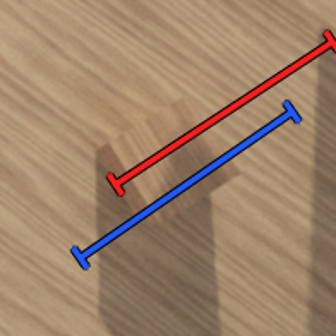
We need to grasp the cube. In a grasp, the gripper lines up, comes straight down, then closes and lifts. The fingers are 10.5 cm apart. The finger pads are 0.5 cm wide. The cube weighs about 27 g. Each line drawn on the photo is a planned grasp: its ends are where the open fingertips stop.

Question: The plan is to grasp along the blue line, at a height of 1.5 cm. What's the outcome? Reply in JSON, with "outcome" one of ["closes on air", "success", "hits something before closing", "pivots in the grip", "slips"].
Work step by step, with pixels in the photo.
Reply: Open fingertips: (80, 257) and (292, 111)
Way in: clear.
The fingers overlap it by 2.0 cm from their tips.
Width at the pads: 3.5 cm
Once gripped, the pads press on it head-on.
Weight: about 27 g
Center of mass: (162, 161), 1.3 cm horizontally from the middle of where it's gripped
The pads can hold that.
Answer: {"outcome": "success"}
